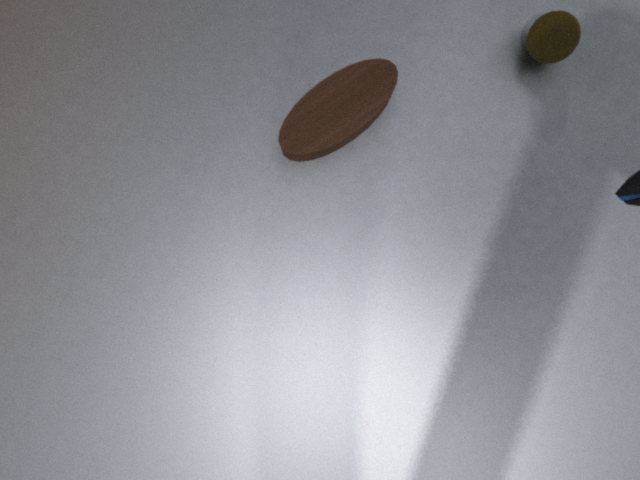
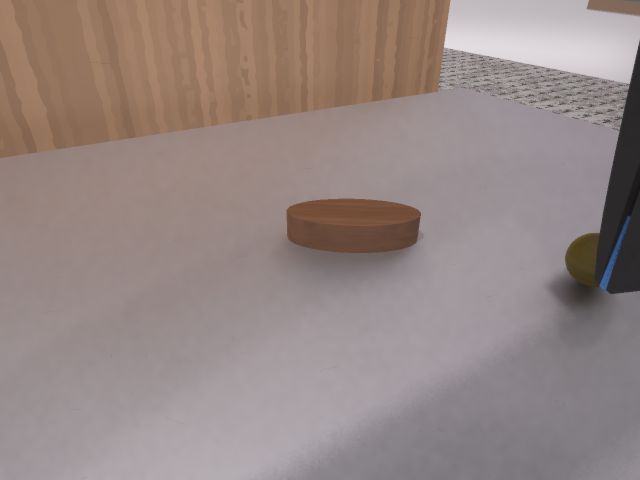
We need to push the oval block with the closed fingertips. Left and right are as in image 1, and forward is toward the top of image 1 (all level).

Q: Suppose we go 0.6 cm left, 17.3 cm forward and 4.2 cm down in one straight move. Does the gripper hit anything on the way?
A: No.
